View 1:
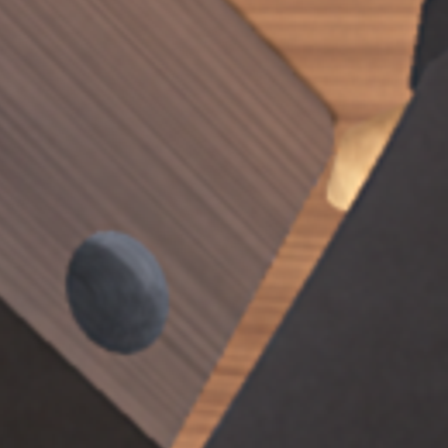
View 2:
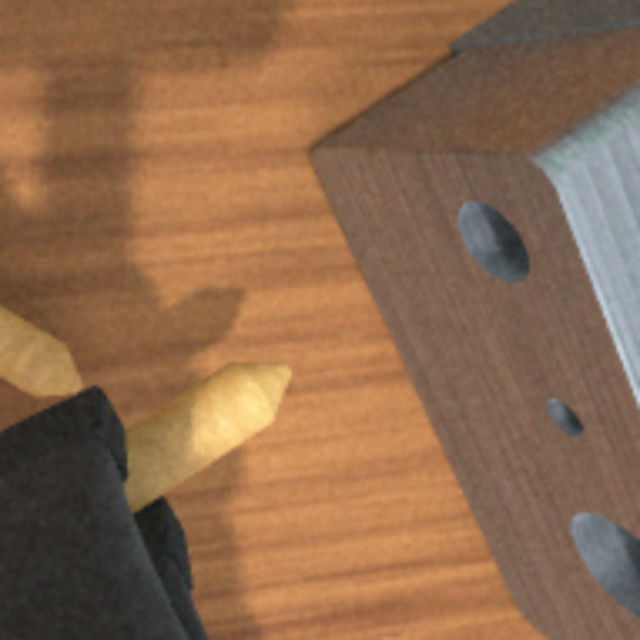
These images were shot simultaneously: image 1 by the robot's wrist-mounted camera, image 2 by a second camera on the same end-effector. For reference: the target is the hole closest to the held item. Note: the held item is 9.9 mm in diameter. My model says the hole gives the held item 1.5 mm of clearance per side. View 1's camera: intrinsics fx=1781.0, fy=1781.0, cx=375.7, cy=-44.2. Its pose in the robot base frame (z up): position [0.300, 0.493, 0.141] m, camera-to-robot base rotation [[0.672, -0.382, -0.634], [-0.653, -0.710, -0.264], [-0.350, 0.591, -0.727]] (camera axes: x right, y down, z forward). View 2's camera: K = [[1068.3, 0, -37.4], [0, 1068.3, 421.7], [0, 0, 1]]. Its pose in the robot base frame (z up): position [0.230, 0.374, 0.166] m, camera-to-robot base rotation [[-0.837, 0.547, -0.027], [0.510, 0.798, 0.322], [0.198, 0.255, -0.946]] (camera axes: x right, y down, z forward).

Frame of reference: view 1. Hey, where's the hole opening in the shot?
(118, 292)

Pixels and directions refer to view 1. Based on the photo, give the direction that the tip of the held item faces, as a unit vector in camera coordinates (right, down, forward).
[-0.67, 0.38, 0.63]

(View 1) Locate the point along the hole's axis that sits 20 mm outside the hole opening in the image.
(239, 237)

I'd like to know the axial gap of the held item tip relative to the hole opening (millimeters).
32.7 mm

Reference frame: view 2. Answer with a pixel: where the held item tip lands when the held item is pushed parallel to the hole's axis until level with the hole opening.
(485, 237)

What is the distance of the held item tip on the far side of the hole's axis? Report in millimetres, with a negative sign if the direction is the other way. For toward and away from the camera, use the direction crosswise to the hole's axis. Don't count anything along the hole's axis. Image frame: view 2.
0.7

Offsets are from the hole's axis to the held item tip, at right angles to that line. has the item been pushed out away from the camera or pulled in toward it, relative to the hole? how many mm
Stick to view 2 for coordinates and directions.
pushed out away from the camera, 0.7 mm

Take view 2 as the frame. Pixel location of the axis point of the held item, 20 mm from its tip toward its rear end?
(163, 449)

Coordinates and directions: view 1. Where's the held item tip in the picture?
(335, 195)

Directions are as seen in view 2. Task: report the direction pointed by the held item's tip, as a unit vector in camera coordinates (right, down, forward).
[0.84, -0.54, 0.02]

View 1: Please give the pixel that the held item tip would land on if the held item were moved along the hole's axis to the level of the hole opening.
(127, 289)

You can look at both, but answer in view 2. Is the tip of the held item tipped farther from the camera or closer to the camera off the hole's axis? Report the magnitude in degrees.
Closer, 0.2°

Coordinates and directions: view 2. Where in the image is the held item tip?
(286, 368)

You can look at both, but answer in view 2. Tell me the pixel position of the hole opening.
(492, 242)

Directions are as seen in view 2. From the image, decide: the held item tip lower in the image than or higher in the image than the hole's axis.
Higher

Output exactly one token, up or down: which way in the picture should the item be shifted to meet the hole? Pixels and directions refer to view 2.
down
